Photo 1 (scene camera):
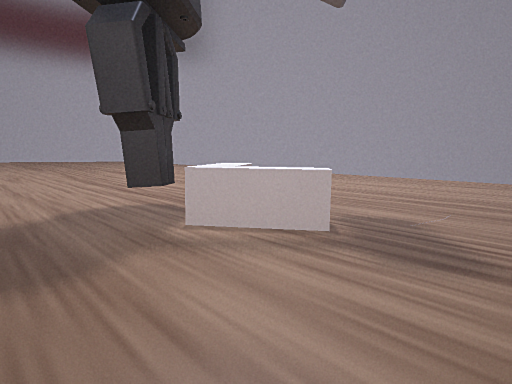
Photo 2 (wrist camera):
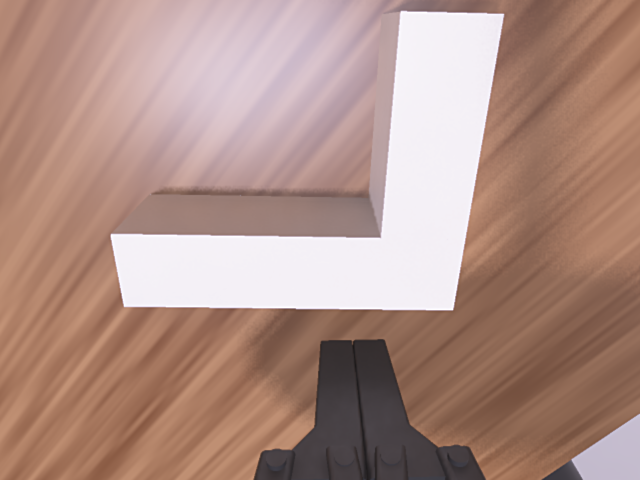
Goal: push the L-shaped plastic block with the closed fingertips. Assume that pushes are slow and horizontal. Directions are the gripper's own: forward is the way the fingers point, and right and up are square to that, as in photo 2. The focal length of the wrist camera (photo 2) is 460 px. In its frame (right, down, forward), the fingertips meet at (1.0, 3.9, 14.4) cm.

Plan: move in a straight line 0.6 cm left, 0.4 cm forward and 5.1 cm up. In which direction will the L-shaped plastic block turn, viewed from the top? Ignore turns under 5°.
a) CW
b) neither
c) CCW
b
